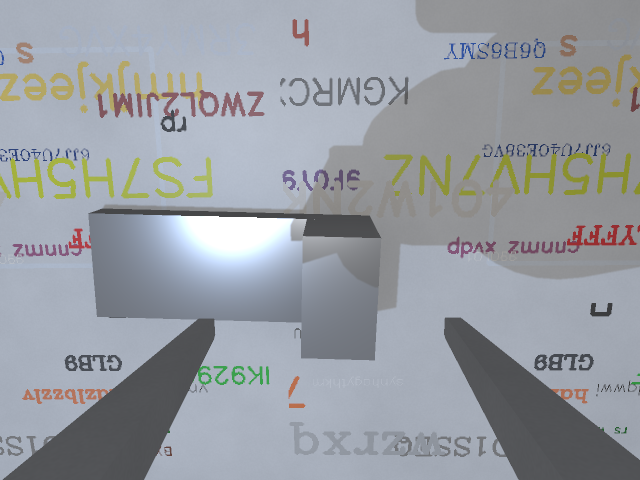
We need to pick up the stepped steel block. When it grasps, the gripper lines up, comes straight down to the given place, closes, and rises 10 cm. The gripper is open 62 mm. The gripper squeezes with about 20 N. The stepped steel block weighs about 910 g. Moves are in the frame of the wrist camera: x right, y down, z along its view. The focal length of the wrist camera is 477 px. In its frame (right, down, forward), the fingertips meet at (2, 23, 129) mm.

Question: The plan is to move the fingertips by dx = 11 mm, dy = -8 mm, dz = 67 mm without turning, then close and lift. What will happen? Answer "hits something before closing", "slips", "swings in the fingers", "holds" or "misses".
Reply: holds

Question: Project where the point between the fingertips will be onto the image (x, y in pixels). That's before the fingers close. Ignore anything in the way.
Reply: (353, 277)

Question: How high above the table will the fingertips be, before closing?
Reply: 23 mm

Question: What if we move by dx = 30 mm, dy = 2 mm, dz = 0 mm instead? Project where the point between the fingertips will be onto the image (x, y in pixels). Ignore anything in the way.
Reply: (439, 332)

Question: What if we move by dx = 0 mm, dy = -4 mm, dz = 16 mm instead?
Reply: (328, 302)

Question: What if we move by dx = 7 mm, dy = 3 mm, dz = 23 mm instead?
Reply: (349, 323)

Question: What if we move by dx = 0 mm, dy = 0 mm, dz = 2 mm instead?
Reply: (328, 325)
